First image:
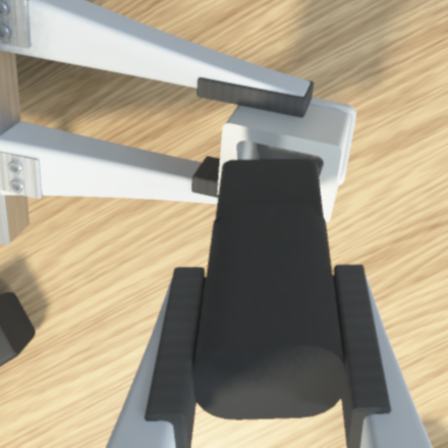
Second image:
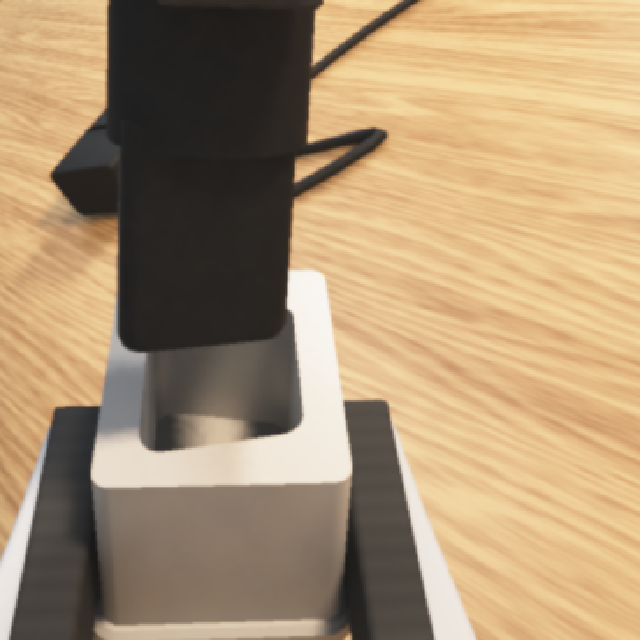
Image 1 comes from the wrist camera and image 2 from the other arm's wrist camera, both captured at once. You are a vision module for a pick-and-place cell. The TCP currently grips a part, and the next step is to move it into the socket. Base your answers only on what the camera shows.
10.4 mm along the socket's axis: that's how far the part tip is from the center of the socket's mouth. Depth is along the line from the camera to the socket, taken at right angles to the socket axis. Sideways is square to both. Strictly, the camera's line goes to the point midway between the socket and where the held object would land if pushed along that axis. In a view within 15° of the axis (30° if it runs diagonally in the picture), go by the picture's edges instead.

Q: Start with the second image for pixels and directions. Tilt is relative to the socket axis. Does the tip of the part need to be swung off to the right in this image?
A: Yes.
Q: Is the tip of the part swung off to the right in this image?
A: No.
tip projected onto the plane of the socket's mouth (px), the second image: (197, 364)
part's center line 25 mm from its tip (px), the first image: (269, 244)
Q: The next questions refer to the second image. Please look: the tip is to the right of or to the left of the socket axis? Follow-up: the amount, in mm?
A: left, 3.0 mm
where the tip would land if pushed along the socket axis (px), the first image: (278, 166)
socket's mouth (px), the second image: (222, 364)
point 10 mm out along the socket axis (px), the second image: (222, 300)
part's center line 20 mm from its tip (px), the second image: (202, 137)
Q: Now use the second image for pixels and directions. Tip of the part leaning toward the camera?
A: Yes
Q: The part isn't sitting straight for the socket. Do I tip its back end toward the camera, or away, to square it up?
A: Toward
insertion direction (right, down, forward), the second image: [-0.02, 0.89, 0.46]
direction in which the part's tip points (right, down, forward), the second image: [-0.05, 0.97, 0.23]
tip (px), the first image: (270, 184)
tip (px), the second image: (196, 298)
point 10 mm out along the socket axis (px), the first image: (269, 192)
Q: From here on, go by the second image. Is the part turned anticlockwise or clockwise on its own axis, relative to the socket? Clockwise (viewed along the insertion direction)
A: anticlockwise
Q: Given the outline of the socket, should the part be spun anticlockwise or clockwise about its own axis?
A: clockwise
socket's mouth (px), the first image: (277, 174)
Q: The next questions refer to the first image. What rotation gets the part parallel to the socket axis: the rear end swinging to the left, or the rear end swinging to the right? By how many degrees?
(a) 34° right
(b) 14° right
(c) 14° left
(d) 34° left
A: c
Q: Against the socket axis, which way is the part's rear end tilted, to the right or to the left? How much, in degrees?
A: right, 14°
